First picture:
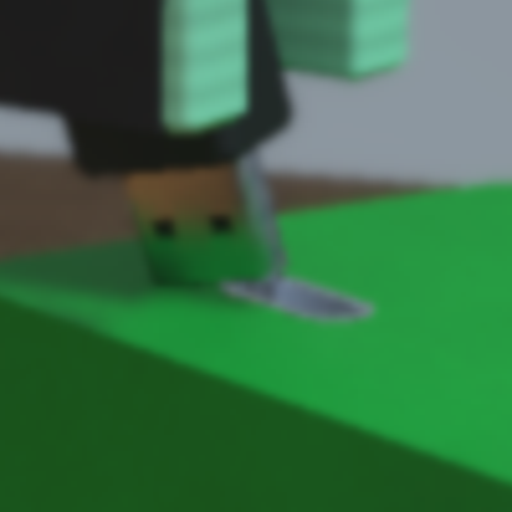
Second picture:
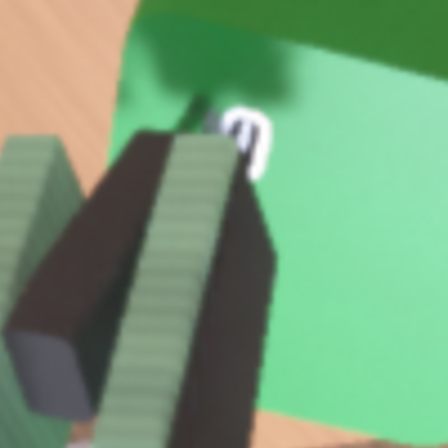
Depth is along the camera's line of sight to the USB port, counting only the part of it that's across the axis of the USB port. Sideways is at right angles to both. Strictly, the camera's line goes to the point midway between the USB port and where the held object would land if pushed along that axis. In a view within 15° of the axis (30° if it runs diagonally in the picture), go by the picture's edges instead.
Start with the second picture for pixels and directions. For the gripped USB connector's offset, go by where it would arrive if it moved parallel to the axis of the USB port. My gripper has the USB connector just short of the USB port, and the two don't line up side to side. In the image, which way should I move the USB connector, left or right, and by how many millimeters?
Right, 3.2 mm
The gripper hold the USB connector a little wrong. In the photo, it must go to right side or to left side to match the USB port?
Right side
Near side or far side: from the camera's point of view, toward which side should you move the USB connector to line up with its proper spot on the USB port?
Far side
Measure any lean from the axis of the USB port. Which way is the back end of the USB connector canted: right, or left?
It's canted left.
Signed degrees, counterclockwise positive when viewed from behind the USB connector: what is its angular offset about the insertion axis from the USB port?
+21
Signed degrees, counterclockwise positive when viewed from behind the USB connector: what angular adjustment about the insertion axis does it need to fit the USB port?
-21
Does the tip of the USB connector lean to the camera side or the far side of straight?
It leans to the far side, by 7°.
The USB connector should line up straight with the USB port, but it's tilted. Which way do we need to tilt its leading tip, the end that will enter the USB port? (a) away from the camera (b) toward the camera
b
